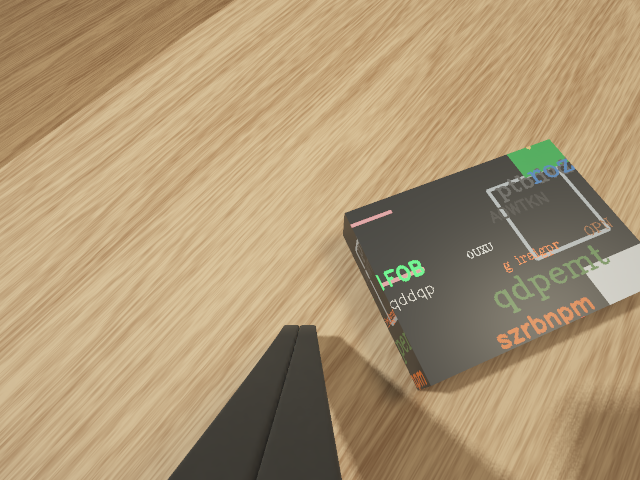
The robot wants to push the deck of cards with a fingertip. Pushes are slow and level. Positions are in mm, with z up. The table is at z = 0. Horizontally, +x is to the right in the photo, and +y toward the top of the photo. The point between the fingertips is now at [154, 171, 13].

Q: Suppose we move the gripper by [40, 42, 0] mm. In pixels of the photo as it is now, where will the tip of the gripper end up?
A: [404, 225]

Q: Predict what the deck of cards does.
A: It slides, and turns clockwise by about 20° (seen from above).
